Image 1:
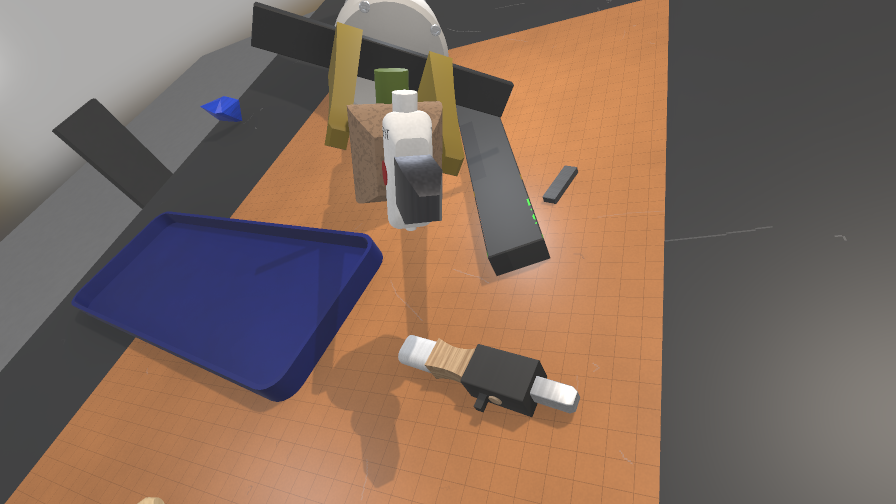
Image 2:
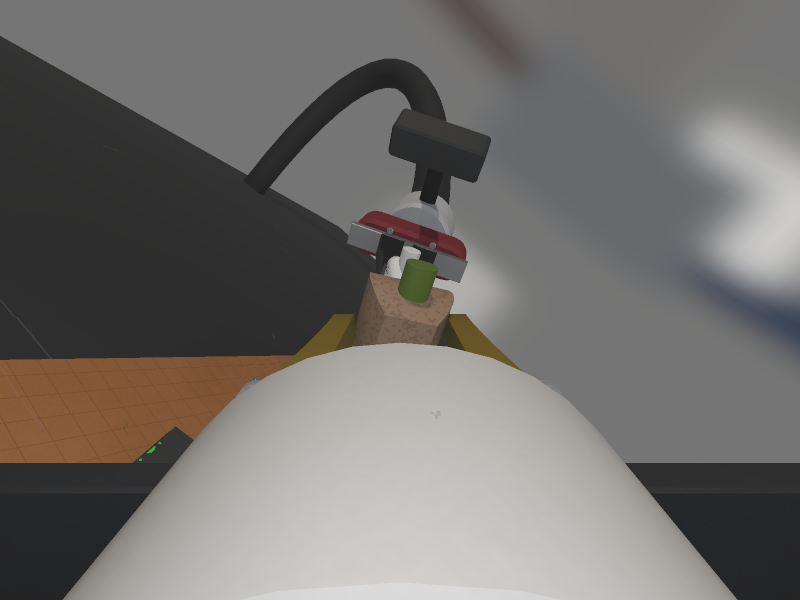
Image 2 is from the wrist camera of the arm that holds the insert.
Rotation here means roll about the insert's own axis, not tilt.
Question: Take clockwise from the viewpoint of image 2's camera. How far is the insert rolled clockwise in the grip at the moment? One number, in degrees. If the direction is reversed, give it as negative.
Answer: 16
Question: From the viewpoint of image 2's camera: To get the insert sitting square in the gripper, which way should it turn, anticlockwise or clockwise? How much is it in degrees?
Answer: anticlockwise, 16°
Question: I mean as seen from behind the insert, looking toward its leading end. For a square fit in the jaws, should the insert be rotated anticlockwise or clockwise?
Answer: anticlockwise
